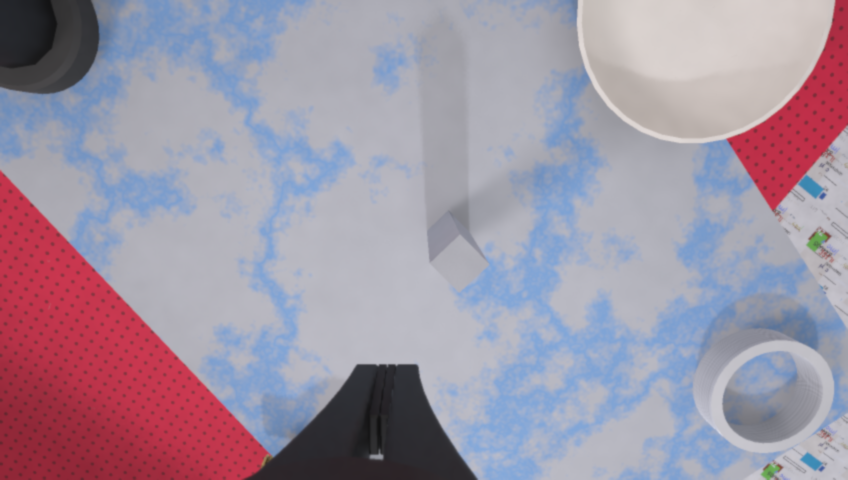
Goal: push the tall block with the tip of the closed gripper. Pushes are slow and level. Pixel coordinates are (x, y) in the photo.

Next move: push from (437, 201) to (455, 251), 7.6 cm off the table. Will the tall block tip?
Yes.
